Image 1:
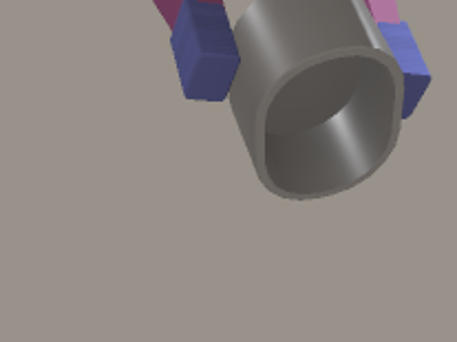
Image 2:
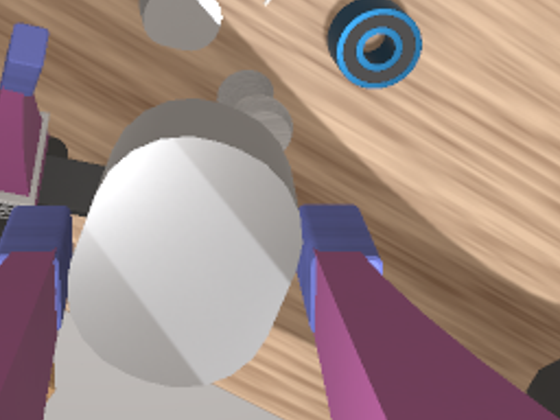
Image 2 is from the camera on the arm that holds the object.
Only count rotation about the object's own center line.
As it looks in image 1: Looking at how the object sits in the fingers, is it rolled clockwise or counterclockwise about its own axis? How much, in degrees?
counterclockwise, 21 degrees
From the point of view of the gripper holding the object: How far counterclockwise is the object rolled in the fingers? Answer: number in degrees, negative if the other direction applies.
-21
